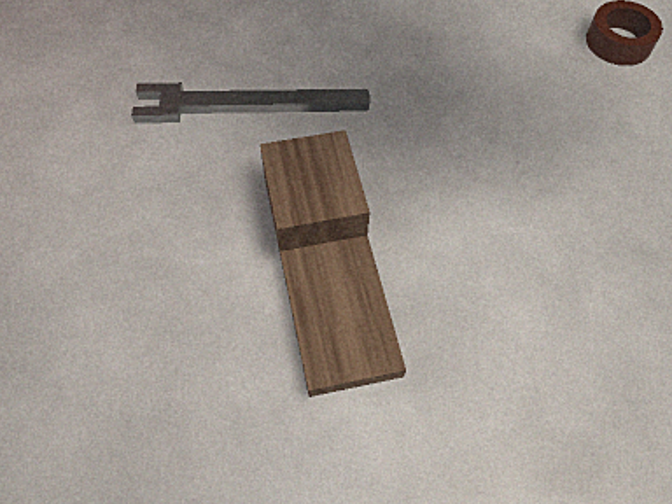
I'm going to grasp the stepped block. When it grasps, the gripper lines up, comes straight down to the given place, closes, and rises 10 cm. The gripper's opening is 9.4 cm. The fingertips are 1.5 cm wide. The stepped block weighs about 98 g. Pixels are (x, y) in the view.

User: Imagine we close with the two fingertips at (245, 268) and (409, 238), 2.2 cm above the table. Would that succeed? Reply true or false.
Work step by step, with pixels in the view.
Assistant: Way in: clear.
Between the pads: nothing. They close 0.6 cm to the side of it.
Answer: false
